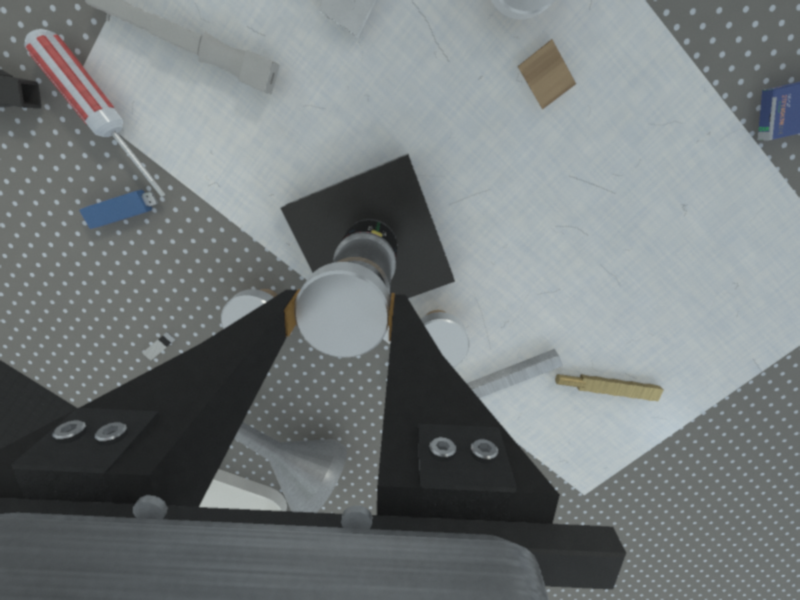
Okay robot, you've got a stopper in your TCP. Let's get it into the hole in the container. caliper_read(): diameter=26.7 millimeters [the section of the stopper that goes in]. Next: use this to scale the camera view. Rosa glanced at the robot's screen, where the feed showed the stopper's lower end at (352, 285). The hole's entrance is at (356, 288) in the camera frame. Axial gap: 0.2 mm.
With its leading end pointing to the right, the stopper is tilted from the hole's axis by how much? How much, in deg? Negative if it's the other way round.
-0.2
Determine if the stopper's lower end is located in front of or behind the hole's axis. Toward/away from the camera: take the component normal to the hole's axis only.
In front
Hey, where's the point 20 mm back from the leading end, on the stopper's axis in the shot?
(346, 303)
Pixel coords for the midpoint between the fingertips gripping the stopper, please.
(346, 302)
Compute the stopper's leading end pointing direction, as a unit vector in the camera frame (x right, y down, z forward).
[0.02, -0.39, 0.92]
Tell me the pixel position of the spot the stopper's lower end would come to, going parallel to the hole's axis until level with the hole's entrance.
(352, 285)
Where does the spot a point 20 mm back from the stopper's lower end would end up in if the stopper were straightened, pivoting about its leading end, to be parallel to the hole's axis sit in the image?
(346, 302)
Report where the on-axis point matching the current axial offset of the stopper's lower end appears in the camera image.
(356, 289)
